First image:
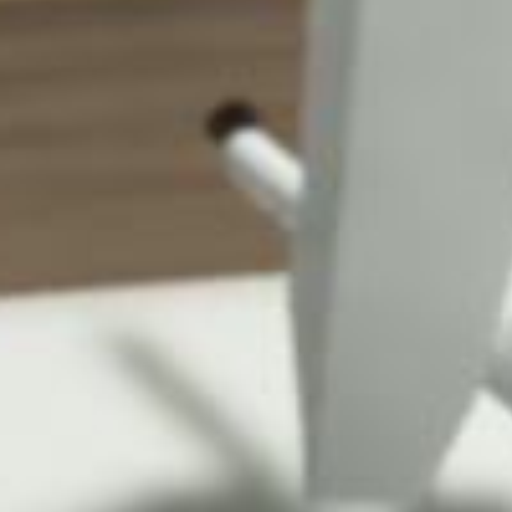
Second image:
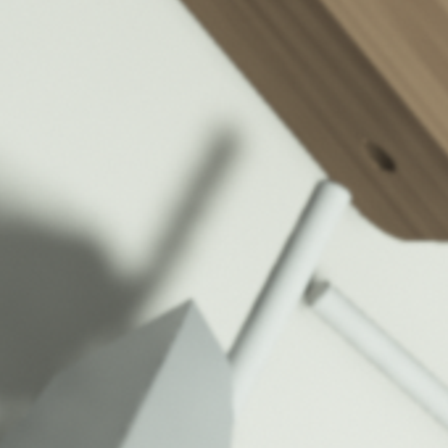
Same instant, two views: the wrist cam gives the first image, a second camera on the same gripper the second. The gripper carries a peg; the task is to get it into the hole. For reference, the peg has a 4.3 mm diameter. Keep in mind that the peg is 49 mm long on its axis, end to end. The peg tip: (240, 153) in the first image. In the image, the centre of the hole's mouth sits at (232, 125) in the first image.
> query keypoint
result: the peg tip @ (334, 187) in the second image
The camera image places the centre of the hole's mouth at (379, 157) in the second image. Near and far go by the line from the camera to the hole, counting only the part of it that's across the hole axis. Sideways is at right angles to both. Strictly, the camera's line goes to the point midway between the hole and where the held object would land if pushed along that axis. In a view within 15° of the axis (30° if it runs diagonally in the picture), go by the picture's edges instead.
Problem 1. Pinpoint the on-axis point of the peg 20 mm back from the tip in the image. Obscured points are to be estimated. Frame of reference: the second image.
(253, 345)
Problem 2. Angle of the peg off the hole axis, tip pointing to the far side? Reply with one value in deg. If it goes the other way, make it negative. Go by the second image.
-6
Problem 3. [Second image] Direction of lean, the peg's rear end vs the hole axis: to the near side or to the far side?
Far side
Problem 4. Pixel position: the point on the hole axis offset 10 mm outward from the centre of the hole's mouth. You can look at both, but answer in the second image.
(325, 216)
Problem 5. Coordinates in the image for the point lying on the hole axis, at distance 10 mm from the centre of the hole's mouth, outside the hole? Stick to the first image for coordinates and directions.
(271, 183)
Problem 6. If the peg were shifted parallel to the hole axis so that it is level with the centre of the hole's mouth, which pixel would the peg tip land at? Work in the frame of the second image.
(375, 143)
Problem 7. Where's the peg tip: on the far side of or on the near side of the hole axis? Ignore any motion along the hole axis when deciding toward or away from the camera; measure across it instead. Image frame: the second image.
Near side
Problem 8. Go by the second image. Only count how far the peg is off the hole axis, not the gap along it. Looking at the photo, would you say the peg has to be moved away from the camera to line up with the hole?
Yes
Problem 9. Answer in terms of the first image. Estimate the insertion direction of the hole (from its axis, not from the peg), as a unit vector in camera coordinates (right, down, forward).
[-0.18, -0.55, 0.81]
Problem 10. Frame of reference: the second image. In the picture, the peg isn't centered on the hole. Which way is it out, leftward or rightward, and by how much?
Leftward, 1 mm
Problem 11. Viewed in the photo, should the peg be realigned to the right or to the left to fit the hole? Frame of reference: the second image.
Right
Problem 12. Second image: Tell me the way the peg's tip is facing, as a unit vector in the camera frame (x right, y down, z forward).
[0.48, -0.80, 0.35]
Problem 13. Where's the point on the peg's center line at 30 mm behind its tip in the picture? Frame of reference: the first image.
(466, 339)
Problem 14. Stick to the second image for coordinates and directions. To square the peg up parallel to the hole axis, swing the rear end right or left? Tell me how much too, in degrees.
Left, 14°
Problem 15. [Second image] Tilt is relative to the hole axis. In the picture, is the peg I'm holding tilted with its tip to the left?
Yes
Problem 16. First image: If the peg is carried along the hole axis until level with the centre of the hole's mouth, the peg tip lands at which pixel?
(211, 109)
